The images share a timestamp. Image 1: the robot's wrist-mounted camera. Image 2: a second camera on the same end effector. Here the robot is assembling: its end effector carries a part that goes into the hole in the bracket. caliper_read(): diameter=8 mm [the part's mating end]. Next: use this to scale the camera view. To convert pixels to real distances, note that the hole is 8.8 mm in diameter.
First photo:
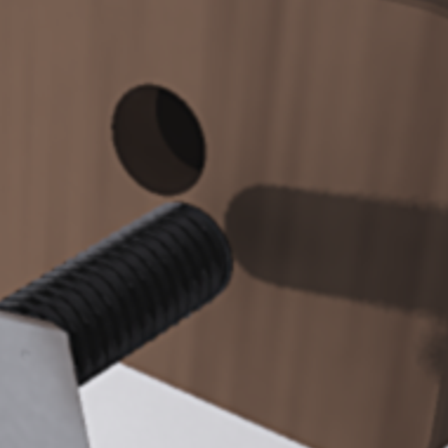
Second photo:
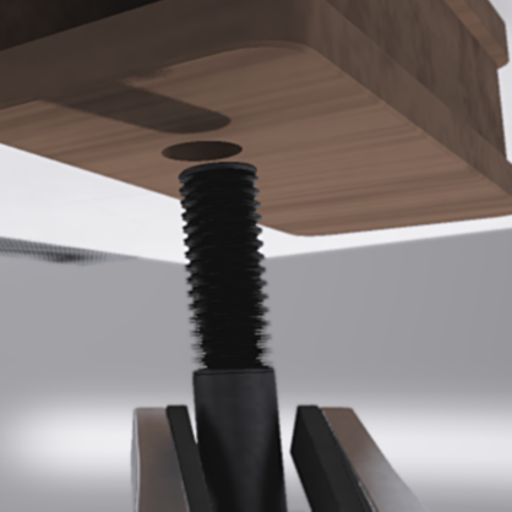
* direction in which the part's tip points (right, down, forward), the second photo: [-0.03, -0.98, 0.21]
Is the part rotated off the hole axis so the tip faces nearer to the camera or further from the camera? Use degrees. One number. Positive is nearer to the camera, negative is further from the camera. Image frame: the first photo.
2
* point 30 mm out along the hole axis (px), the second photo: [212, 433]
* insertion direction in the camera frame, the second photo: [0.00, -0.98, 0.19]
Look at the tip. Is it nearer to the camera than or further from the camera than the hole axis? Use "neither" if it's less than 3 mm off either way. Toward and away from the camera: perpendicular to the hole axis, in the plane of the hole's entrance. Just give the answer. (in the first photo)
neither
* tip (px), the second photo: [217, 171]
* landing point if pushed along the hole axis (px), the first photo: [225, 230]
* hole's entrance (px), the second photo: [201, 151]
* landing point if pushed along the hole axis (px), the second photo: [215, 129]
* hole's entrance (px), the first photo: [157, 141]
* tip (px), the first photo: [191, 250]
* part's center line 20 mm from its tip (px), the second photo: [233, 375]
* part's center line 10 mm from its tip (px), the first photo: [104, 304]
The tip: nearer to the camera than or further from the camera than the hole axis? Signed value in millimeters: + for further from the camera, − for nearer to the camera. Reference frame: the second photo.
-8.2
